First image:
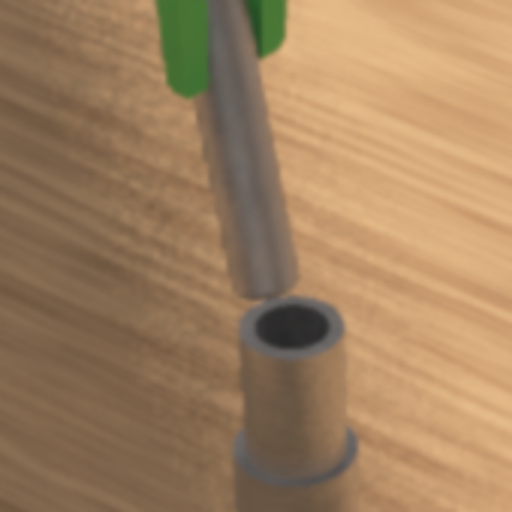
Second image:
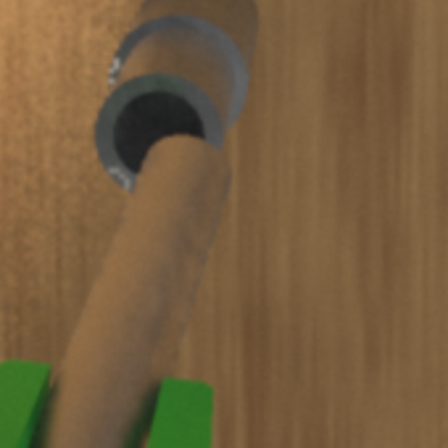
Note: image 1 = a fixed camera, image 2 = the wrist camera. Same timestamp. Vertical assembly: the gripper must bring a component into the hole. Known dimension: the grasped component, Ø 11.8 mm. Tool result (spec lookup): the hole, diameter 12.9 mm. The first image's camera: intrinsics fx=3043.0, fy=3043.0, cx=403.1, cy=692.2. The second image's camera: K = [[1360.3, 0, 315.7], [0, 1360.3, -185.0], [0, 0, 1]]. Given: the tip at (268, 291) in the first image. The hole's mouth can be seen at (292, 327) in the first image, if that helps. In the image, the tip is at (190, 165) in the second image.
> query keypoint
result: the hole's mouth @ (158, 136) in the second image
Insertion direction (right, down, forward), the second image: [0.00, -0.09, 1.00]
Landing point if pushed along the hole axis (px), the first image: (269, 341)
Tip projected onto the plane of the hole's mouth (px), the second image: (197, 139)
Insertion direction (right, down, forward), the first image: [0.00, 0.73, 0.69]
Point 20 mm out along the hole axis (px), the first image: (289, 229)
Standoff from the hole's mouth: 10.3 mm
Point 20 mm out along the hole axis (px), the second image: (140, 187)

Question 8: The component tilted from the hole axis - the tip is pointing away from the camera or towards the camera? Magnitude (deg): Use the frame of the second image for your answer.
Towards, 21 deg
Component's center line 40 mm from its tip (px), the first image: (220, 57)

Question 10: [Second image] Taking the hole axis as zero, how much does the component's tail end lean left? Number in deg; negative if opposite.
2
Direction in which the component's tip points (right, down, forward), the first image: [0.17, 0.89, 0.42]

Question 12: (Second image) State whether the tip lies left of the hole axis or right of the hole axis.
Right

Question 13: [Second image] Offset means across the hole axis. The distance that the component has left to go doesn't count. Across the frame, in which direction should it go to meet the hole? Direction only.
left
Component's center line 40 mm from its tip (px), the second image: (103, 406)

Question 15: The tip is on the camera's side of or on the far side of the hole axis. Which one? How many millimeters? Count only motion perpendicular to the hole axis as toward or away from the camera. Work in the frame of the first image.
Camera's side, 3.9 mm
